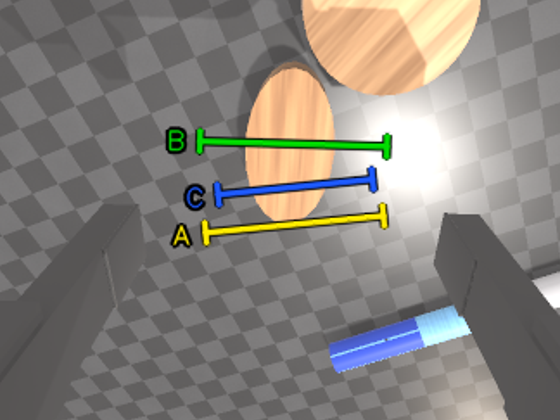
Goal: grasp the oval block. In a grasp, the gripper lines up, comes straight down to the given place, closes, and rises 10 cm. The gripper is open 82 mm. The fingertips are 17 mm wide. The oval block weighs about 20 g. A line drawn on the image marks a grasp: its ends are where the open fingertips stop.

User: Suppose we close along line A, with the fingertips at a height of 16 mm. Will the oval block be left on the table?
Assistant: Yes.
